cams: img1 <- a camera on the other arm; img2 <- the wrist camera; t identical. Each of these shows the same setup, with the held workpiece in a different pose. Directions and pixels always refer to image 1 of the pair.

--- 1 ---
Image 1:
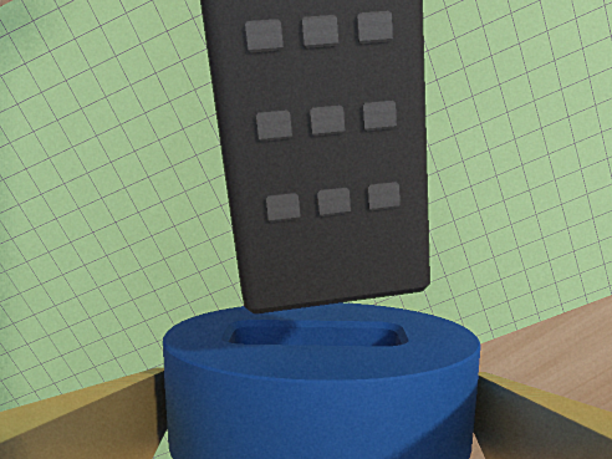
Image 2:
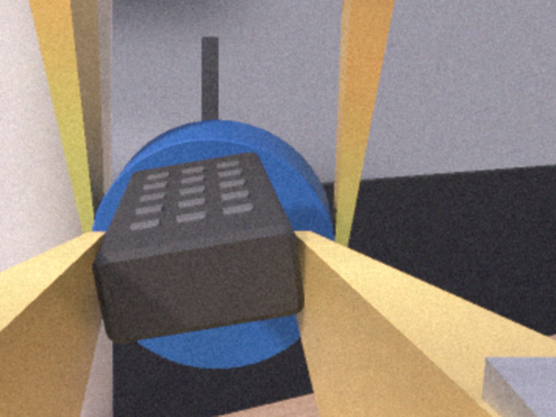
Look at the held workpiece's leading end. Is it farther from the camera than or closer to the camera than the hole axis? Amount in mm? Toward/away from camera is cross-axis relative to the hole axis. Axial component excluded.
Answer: 24.0 mm closer

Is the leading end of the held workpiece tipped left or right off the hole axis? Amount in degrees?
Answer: 6 degrees right

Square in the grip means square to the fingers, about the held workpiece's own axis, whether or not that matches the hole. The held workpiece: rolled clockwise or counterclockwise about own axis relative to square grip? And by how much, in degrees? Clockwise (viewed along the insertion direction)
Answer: 9 degrees counterclockwise

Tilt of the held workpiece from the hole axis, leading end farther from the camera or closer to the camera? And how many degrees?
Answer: 6 degrees farther

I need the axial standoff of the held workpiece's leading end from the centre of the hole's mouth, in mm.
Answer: 13.2

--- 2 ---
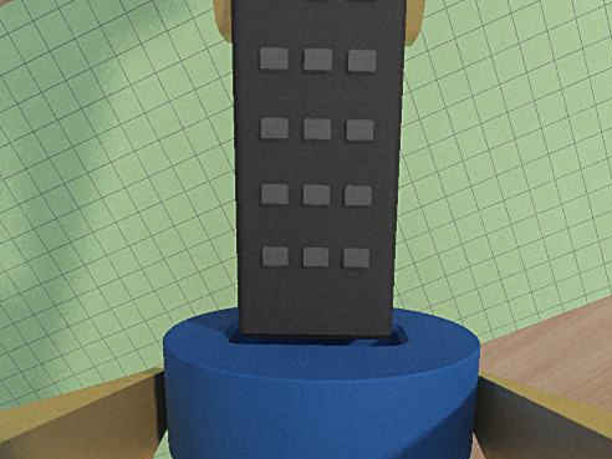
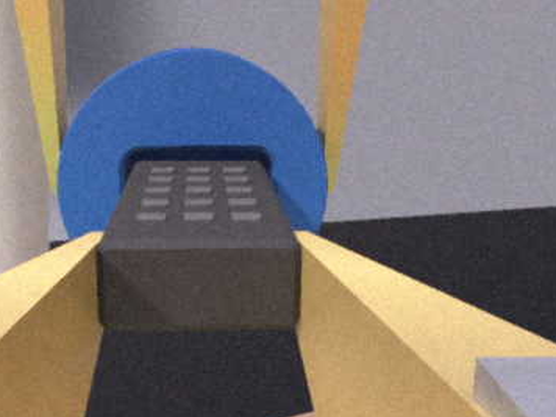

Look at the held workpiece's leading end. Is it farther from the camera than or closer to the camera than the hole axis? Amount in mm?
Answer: 0.0 mm

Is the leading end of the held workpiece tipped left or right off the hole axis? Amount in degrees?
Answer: 0 degrees

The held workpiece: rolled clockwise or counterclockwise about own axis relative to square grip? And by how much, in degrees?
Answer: 0 degrees

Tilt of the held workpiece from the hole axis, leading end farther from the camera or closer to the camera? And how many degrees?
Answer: 0 degrees

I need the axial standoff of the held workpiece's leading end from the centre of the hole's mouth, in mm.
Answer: 0.2

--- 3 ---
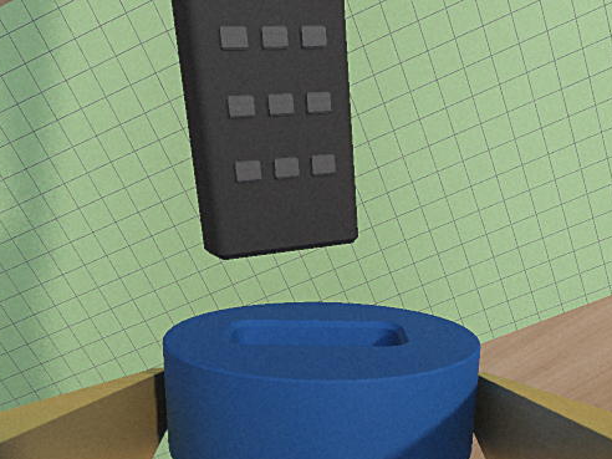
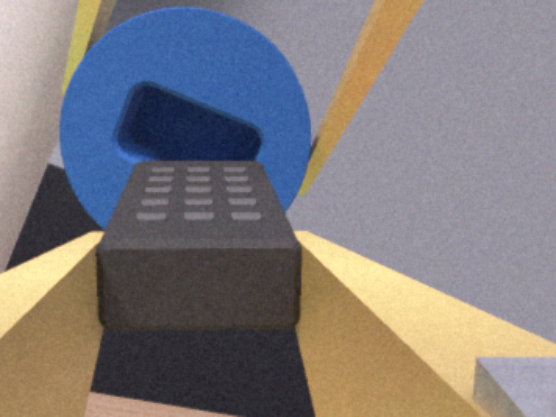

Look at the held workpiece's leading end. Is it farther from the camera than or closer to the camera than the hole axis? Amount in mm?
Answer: 7.8 mm farther

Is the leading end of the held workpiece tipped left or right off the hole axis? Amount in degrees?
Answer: 5 degrees right

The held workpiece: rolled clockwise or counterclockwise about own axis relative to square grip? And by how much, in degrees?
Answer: 0 degrees

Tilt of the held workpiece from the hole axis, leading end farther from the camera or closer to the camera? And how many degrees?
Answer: 1 degree farther

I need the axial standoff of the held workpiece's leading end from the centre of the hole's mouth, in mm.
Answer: 17.1
